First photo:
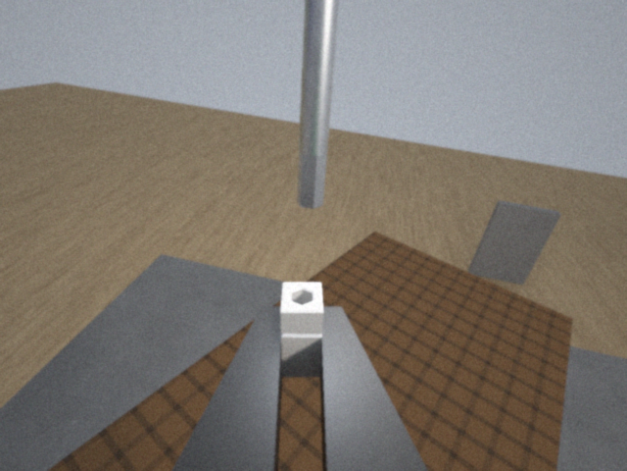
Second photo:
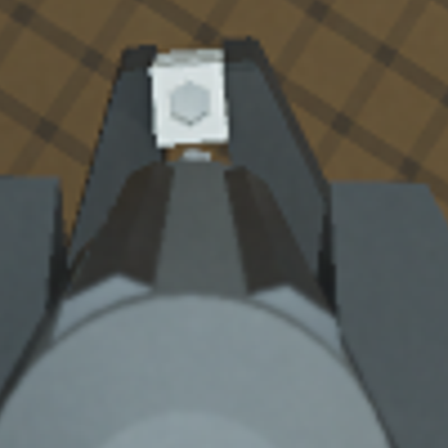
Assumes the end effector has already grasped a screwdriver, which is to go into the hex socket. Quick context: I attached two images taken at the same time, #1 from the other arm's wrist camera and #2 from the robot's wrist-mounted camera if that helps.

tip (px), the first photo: (309, 204)
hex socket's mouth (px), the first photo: (301, 295)
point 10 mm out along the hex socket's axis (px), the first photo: (302, 261)
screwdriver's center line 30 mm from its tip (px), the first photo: (320, 23)
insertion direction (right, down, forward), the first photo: [-0.01, 0.87, 0.50]
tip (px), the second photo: (194, 169)
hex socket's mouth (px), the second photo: (188, 104)
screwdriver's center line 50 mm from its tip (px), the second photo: (193, 213)
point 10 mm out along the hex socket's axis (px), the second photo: (185, 113)
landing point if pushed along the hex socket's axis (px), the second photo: (201, 138)
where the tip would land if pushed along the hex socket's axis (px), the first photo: (307, 309)

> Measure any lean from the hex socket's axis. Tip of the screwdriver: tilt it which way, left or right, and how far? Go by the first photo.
2° to the right

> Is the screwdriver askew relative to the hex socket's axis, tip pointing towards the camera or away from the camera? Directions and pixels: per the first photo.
towards

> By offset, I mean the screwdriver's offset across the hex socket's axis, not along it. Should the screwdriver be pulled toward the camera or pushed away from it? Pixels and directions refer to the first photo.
pushed

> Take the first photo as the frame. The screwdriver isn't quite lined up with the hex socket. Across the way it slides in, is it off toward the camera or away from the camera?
toward

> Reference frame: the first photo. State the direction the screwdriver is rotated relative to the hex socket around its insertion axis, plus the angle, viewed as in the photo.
counterclockwise, 14°

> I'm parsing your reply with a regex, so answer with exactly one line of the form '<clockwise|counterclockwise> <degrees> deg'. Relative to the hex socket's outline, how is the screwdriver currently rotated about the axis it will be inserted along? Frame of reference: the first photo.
counterclockwise 14 deg
